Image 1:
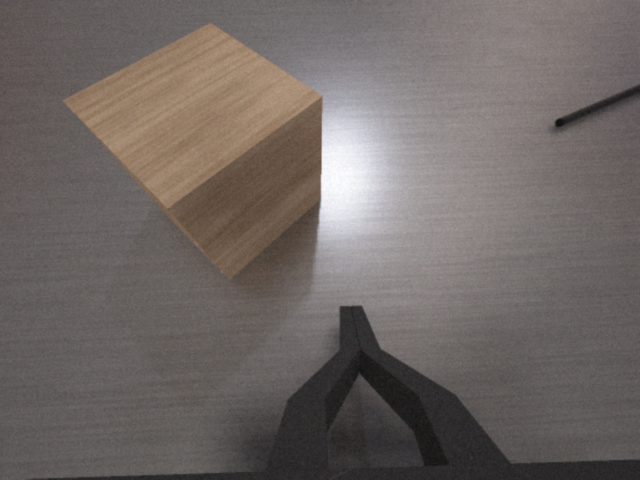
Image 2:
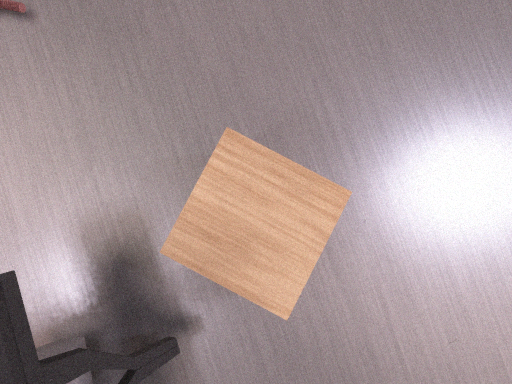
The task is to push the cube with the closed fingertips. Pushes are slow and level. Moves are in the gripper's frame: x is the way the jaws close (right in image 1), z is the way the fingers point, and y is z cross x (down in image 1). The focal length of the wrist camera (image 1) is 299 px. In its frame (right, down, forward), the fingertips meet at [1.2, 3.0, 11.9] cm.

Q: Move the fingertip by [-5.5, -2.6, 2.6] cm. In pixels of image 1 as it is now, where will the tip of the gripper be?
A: [222, 237]

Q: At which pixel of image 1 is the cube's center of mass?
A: [220, 160]

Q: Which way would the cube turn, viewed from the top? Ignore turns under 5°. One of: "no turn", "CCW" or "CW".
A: CW

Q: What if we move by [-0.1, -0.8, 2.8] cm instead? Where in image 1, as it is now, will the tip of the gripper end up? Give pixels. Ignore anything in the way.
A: [341, 269]
